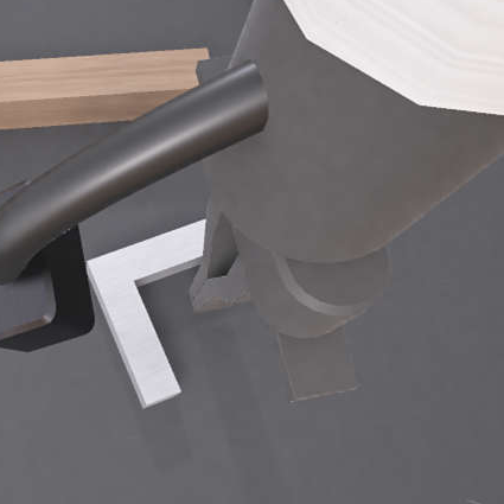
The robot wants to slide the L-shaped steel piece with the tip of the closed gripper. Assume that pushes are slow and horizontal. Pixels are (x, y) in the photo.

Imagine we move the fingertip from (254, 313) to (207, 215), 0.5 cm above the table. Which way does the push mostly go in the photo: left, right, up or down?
up

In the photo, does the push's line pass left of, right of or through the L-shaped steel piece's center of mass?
Right of it

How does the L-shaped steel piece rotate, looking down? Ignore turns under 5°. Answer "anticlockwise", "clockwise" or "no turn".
anticlockwise
